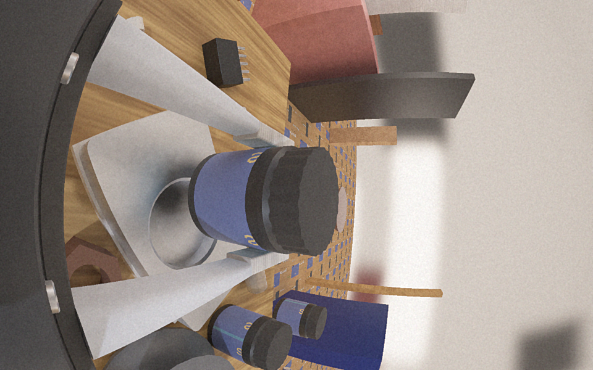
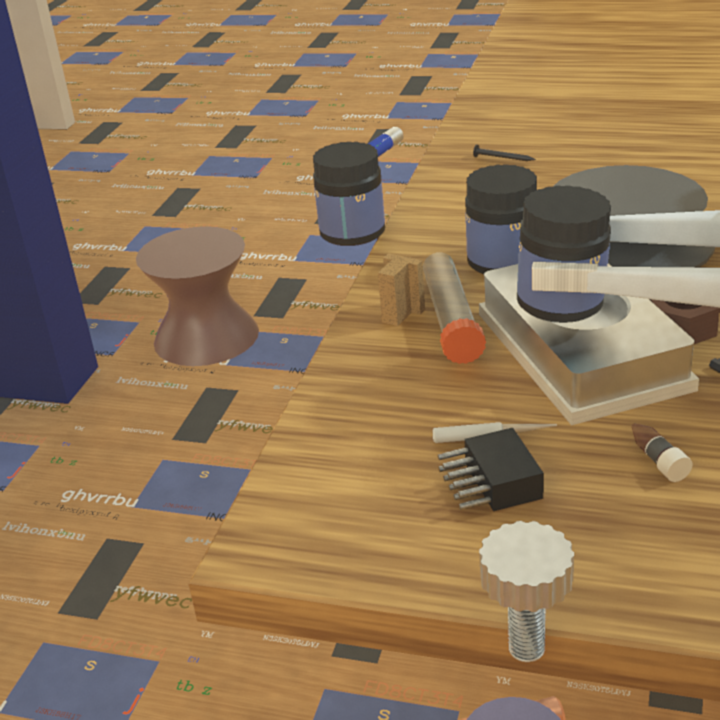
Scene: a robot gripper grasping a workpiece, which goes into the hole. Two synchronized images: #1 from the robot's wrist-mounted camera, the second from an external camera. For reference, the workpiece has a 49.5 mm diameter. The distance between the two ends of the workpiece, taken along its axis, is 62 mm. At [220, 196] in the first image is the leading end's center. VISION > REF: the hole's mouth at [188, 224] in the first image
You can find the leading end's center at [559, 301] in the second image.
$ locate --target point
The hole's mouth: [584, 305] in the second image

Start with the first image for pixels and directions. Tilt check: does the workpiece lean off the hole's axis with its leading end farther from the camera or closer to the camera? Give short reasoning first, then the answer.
If it were straight, the workpiece would be seen about 46° from end-on
It's seen about 43° from end-on
Its tail end leans 46 - 43 = 3° closer to the camera, so its leading end points farther from the camera
Answer: farther
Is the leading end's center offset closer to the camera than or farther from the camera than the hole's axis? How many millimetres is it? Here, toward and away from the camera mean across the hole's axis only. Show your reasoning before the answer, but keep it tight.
The first image: leading end at [220, 196], hole at [188, 224]
The second image: leading end at [559, 301], hole at [584, 305]
Let g be the gap along the axis, d the offset away from the first image's camera, and s the offset downward in the first image
s ≈ -18.9 mm
In the first image it looks 14.7 mm out along the axis: 0.63 g + 0.77 d + 0.09 s = 14.7
In the second image it looks -14.0 mm across the axis (right is positive): -0.99 d + 0.14 s = -14.0
Solving: g = 12.0 mm, d = 11.5 mm
Answer: farther, 11.5 mm
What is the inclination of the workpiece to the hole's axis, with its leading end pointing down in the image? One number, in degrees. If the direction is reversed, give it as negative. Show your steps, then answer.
Leading end at [220, 196]
50 mm back along its center line: [297, 200]
If it were straight, that would be at [300, 200]
The difference has a component of 0.5 px down in the image
At about 2.18 px/mm, that's 0.5 / 2.18 = 0.2 mm
Its tail end leans asin(0.2 / 50) = 0° that way
Answer: 0
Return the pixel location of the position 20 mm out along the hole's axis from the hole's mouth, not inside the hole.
[212, 230]
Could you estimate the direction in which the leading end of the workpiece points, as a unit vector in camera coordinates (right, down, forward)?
[-0.89, -0.01, 0.46]
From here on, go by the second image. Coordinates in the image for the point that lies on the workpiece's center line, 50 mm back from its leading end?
[565, 224]
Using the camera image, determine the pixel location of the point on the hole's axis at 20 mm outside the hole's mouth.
[585, 275]
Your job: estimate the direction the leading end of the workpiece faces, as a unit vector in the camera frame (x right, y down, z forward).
[0.03, 0.83, 0.56]
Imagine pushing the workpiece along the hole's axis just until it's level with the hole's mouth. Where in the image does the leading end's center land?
[559, 319]
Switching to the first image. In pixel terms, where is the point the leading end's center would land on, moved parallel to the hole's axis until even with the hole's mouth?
[206, 195]
